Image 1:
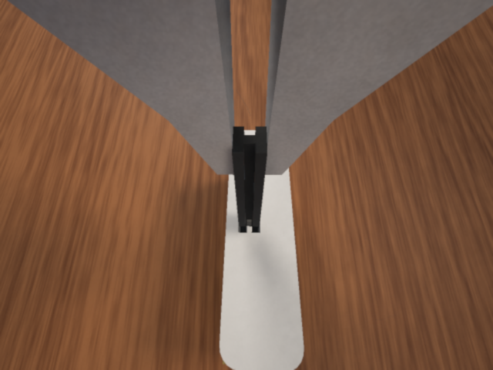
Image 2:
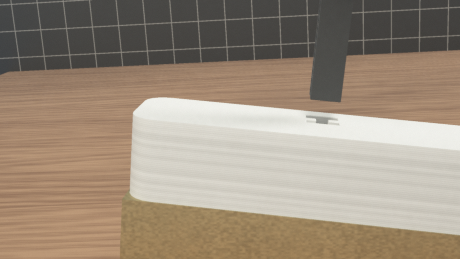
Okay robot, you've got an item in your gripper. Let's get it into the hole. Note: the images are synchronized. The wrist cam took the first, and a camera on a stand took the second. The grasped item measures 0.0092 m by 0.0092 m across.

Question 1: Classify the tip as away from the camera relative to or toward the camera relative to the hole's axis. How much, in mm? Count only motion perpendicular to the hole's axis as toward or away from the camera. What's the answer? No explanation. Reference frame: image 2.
away, 0.1 mm
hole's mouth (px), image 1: (249, 222)
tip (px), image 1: (249, 216)
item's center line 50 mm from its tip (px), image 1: (249, 147)
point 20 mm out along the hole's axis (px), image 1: (249, 204)
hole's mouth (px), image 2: (322, 120)
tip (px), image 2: (324, 98)
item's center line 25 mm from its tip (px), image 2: (334, 16)
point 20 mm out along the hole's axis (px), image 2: (329, 56)
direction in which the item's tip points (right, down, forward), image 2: [-0.08, 0.96, 0.25]
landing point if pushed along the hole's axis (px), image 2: (322, 119)
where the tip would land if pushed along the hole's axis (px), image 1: (249, 222)
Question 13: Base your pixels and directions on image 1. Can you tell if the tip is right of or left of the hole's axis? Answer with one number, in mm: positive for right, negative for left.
-0.1
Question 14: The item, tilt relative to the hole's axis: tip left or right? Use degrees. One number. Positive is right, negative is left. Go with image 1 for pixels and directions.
0
